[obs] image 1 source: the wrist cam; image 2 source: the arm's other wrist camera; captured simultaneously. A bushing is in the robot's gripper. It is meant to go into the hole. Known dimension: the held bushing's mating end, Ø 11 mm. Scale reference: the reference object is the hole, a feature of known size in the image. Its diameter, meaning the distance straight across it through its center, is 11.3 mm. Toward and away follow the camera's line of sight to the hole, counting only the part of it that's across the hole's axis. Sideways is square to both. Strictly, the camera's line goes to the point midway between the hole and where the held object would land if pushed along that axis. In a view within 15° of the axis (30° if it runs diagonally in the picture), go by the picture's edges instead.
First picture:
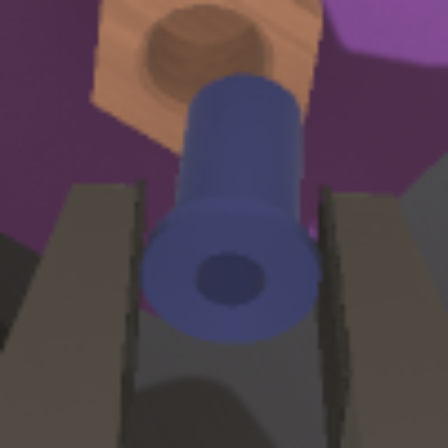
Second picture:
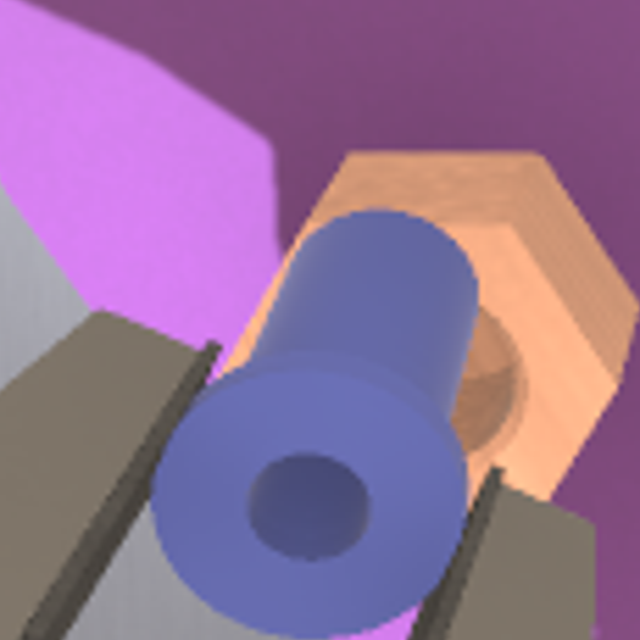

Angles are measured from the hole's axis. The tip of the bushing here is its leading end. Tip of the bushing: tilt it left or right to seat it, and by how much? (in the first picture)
Left by 4°

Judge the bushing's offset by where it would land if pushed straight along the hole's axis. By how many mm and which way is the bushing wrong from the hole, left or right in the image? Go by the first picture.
3.7 mm right

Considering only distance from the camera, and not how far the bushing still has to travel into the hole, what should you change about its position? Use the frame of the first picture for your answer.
Move it closer to the camera
